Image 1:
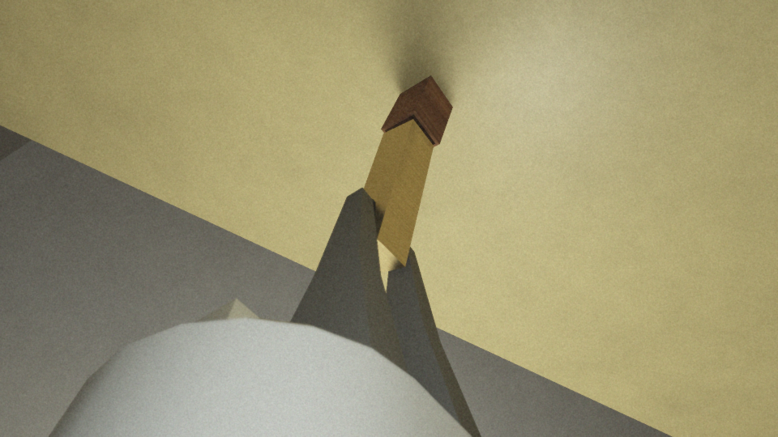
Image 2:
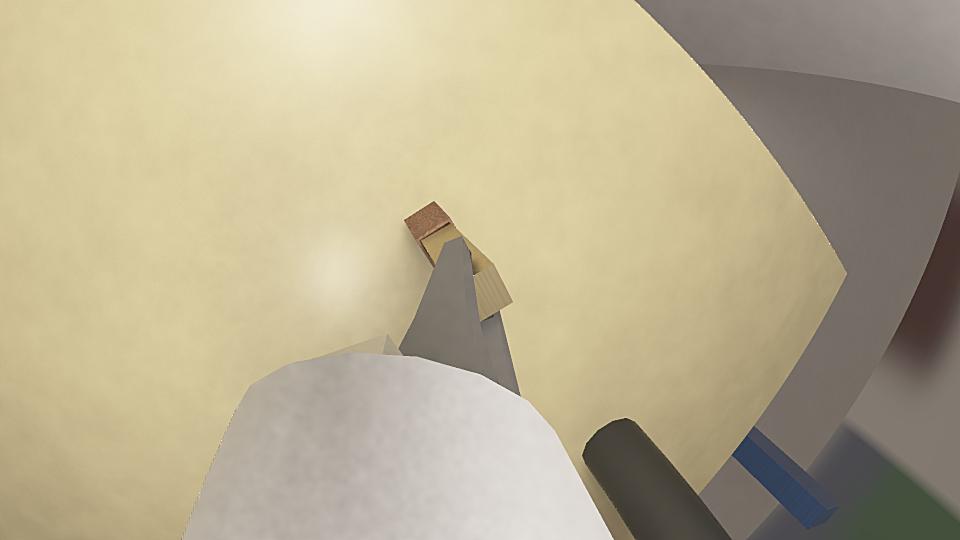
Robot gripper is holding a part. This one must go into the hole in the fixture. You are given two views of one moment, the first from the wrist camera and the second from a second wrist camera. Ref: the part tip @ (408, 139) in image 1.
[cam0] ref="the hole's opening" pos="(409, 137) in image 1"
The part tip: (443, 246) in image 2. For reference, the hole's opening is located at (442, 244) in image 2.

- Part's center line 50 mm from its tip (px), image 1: (384, 219)
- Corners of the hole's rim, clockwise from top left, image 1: (384, 130), (413, 114), (435, 143), (406, 157)
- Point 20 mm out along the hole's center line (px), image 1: (398, 162)
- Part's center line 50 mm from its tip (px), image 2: (469, 278)
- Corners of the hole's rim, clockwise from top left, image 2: (419, 240), (449, 221), (465, 248), (436, 267)
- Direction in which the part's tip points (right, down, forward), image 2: [-0.27, -0.30, 0.91]
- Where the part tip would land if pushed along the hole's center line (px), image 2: (442, 244)
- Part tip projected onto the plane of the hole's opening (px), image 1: (409, 136)
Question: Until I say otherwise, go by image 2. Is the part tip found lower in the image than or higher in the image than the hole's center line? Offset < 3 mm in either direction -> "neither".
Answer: neither
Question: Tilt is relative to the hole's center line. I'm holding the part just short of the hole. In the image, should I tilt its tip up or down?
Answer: Up
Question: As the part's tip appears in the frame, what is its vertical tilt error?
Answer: Tip tilted down
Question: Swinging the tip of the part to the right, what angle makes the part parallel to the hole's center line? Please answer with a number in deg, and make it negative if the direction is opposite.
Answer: -3
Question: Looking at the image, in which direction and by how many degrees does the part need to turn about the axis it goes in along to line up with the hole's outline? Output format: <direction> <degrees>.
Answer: counterclockwise 3
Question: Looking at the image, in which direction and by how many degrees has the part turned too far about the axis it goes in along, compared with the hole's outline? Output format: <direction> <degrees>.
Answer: clockwise 3
